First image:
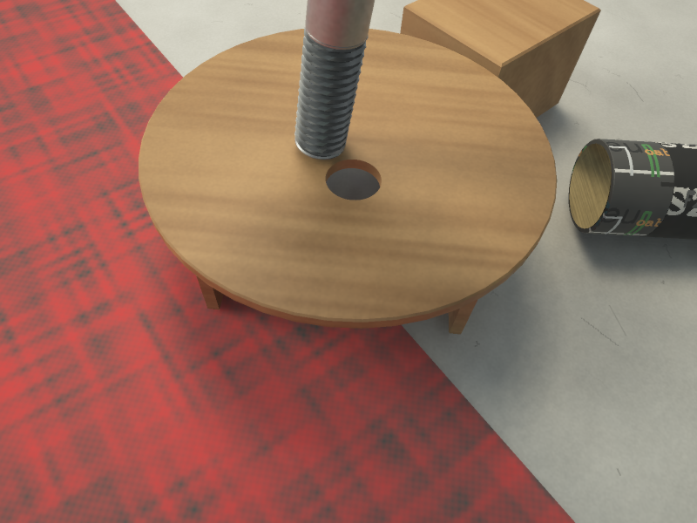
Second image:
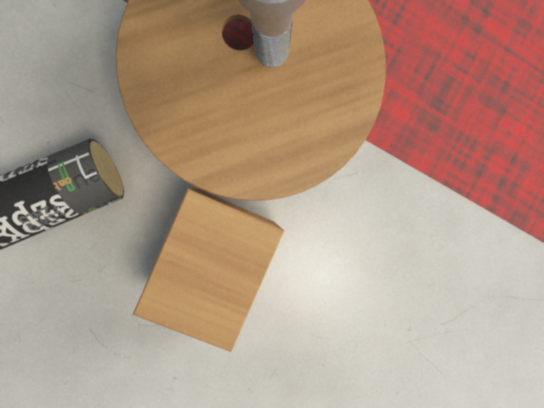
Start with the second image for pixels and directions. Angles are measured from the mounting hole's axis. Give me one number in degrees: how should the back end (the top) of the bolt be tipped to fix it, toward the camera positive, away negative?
-2°
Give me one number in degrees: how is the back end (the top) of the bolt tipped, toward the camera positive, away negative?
+2°
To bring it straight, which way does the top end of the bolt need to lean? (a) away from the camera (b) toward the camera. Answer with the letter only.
a
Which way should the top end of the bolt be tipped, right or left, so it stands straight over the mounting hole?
It should be tipped right.
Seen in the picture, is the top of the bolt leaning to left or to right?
left
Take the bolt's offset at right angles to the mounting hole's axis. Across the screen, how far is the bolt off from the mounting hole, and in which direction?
12 mm to the right
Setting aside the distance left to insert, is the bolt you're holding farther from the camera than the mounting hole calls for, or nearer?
Nearer
